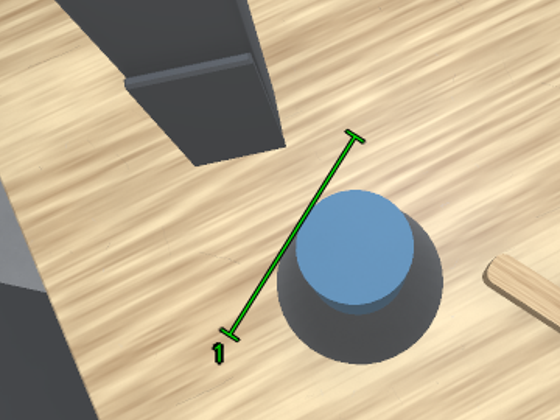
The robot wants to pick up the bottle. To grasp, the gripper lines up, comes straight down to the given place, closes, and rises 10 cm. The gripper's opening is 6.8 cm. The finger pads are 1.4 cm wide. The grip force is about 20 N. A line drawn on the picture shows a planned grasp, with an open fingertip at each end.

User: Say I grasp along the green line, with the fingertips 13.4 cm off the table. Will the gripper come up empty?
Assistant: Yes
